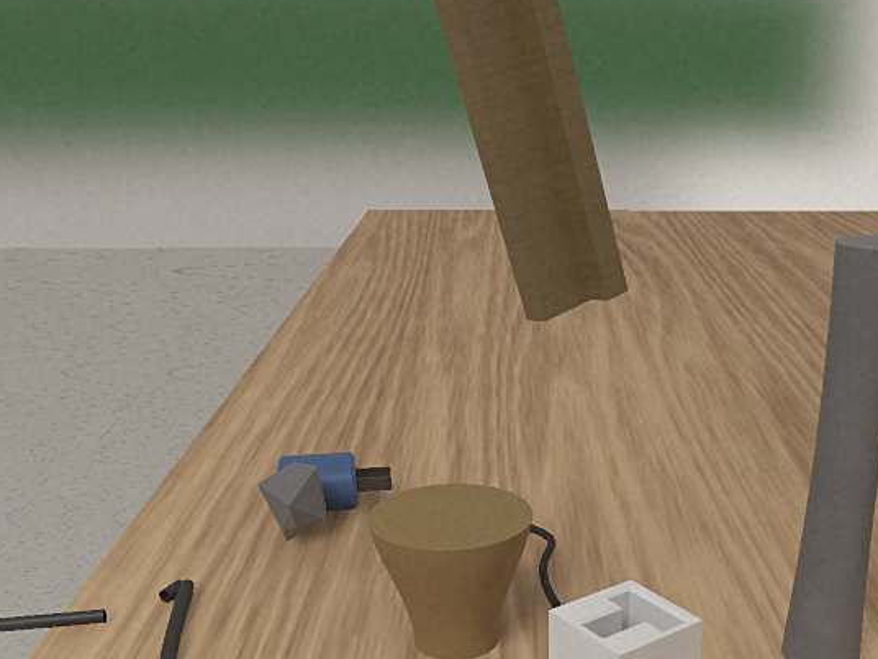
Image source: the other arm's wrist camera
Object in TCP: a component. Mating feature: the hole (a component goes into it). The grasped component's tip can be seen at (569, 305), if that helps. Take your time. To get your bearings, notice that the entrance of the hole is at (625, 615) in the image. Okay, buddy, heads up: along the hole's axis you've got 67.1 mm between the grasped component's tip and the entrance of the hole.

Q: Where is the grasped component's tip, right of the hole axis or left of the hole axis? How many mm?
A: left, 13.8 mm
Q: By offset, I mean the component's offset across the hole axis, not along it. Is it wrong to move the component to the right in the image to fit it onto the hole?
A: No
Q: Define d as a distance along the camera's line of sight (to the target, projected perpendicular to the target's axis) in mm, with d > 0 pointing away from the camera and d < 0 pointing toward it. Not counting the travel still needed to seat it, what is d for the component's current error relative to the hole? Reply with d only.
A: 15.9
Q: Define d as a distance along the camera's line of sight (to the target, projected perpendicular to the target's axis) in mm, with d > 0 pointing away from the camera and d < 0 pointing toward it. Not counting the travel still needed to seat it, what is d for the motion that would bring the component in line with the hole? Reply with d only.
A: -15.9
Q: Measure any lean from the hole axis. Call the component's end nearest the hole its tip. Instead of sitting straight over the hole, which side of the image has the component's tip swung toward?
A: Right
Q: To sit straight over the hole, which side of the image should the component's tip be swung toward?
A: Left
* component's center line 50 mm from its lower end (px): (500, 52)
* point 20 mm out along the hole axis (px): (628, 536)
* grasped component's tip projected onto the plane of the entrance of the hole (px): (568, 582)
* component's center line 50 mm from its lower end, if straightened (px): (570, 41)
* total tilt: 16 degrees
